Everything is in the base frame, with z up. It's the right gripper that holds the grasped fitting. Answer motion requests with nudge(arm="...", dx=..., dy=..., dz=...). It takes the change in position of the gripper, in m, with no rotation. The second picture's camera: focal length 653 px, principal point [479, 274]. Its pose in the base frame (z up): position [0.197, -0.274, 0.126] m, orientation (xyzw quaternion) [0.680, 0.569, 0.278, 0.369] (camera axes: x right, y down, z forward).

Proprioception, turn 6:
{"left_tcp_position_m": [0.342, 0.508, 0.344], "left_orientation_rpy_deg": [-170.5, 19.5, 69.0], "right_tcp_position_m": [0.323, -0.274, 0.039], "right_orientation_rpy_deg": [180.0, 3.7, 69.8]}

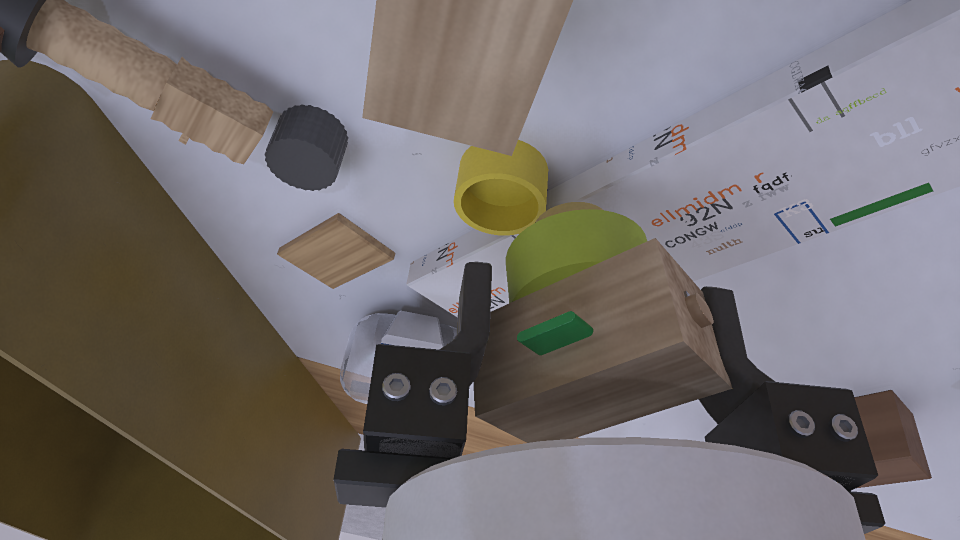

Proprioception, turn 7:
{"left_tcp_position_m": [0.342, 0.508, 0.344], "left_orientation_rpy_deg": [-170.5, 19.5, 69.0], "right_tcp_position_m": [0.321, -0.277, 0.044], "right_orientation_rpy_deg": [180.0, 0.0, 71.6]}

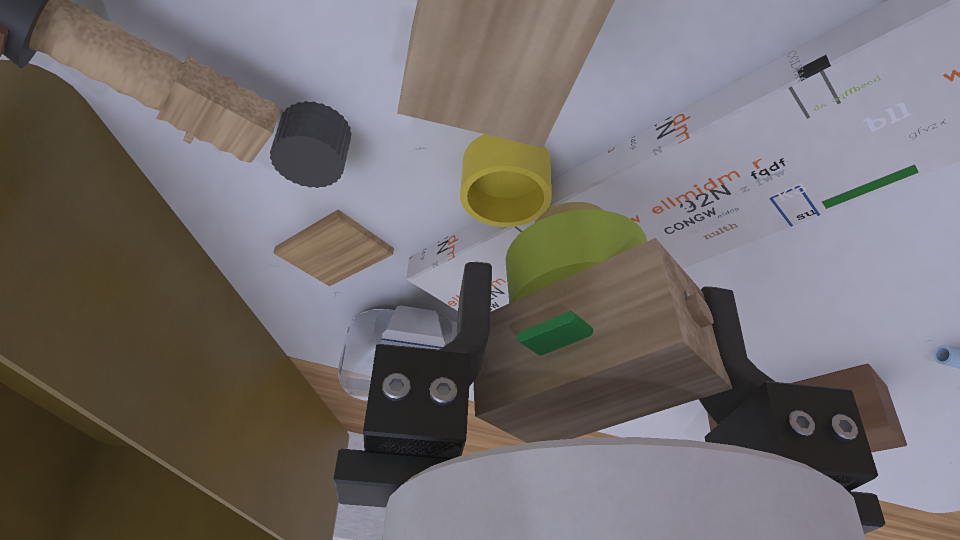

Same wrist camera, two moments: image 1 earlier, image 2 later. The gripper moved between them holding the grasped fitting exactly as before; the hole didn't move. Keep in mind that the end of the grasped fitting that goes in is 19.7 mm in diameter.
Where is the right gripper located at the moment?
[0.321, -0.277, 0.044]
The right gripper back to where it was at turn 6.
nudge(arm="right", dx=0.002, dy=0.003, dz=-0.005)
